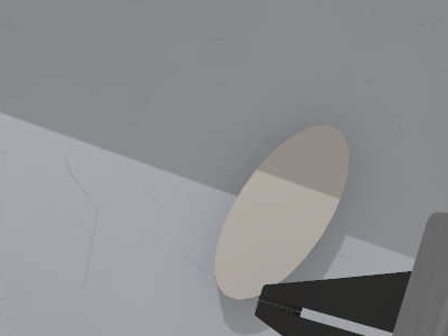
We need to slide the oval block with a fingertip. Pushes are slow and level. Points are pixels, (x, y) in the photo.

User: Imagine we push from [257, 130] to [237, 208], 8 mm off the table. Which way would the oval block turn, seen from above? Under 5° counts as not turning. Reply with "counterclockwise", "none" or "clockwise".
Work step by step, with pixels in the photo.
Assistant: In the photo, it goes mostly down.
The center of mass is at [281, 213].
The push's line passes left of the center of mass.
Pushing down, left of the center of mass, turns it counterclockwise.
Answer: counterclockwise
